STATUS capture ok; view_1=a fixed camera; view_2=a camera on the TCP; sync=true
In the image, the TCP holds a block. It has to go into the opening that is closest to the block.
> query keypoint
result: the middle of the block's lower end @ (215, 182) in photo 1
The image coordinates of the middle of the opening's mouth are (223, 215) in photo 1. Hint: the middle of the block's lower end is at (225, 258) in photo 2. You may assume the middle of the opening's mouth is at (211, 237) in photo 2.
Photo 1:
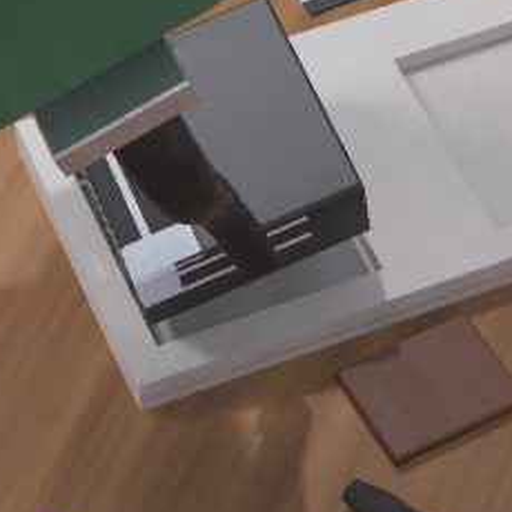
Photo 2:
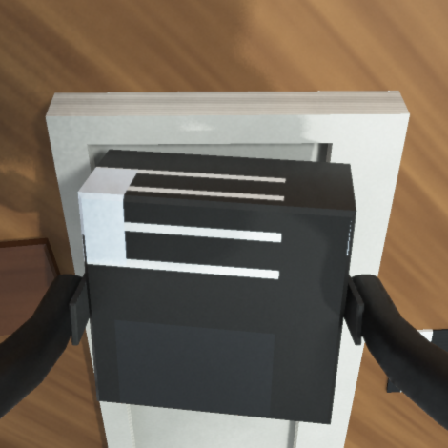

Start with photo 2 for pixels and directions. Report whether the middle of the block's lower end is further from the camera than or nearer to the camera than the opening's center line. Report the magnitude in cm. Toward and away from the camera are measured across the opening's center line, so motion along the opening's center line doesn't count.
Nearer, 0.06 cm
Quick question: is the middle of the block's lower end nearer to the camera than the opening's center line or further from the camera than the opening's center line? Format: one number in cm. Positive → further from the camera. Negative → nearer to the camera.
-0.06
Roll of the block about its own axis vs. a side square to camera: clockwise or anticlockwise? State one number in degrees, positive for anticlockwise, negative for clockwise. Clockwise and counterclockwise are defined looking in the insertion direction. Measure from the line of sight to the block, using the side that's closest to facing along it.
10
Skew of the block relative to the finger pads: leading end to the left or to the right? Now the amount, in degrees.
Right, 7 deg
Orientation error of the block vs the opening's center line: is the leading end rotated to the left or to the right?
Right
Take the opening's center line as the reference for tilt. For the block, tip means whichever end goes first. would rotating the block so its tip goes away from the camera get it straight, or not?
no
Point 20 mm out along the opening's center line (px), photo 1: (225, 154)
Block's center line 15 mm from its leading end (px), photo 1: (206, 148)
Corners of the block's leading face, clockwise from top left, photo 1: (70, 137), (273, 49), (365, 230), (154, 322)
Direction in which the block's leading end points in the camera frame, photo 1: [0.13, 0.41, 0.90]
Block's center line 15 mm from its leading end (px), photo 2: (216, 299)
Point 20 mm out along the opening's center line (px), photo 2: (210, 304)
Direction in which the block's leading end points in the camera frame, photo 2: [0.13, -0.45, 0.89]
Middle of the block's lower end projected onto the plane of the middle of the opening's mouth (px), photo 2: (225, 235)
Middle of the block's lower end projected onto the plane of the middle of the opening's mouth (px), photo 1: (214, 205)
